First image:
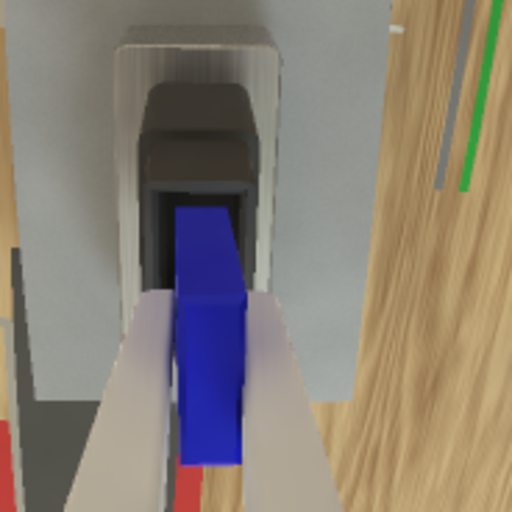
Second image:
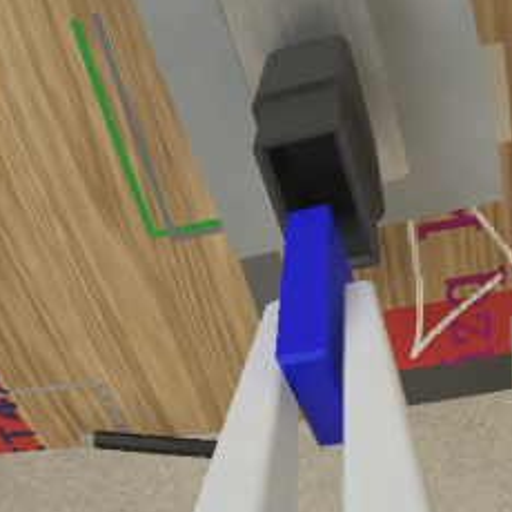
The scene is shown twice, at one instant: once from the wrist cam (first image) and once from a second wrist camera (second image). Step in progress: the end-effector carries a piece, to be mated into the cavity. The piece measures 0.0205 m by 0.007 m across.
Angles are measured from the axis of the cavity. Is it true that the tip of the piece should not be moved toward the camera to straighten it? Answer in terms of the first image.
No
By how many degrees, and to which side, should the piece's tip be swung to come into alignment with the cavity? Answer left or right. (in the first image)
2 degrees, right
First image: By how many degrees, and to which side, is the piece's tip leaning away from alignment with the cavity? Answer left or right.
2 degrees, left
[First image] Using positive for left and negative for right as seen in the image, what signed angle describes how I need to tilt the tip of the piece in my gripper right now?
-2°
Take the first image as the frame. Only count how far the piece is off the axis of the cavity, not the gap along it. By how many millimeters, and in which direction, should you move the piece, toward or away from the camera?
4 mm away from the camera
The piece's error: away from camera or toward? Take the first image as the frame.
Toward the camera.
